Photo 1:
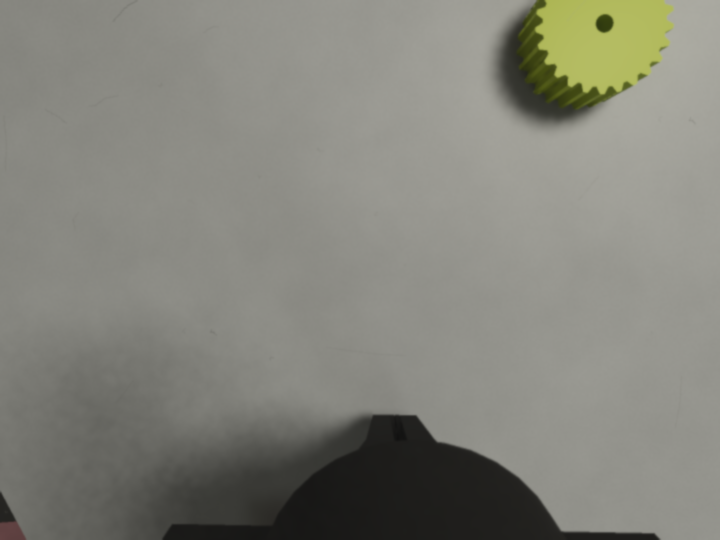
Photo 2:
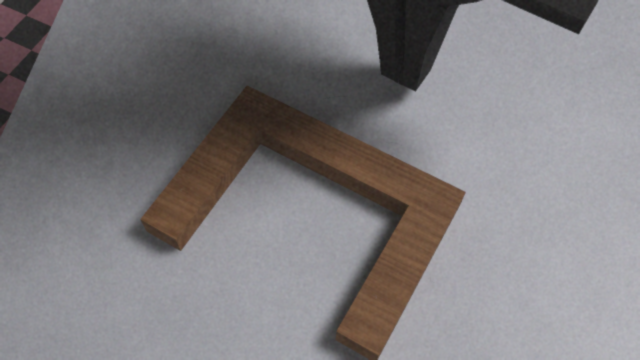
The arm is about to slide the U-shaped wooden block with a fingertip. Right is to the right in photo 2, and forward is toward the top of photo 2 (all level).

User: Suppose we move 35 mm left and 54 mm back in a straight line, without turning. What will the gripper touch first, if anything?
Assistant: The U-shaped wooden block
